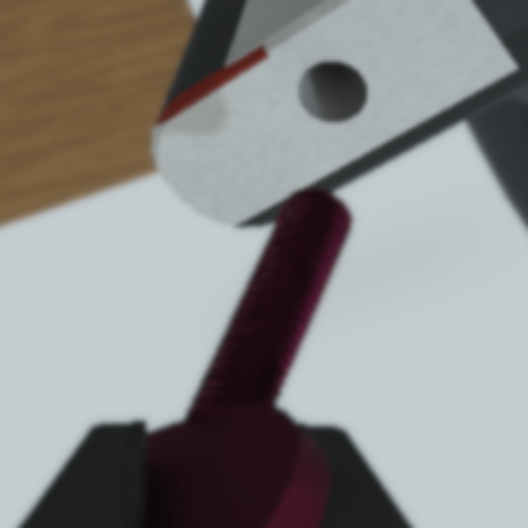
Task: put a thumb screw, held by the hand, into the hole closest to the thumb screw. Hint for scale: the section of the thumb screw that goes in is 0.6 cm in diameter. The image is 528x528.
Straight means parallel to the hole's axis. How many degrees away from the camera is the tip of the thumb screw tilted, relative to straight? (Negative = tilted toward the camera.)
-10°

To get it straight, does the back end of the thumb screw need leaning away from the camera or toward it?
Toward the camera

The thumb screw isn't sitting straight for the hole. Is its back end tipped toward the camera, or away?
Away

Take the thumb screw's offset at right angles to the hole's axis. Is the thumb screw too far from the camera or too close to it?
Too far from the camera, by 3.4 mm.

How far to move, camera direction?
3.4 mm toward the camera.

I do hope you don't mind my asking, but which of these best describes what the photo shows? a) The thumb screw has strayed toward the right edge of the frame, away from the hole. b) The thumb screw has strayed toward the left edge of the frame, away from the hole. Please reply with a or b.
a

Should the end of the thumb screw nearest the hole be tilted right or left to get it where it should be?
left
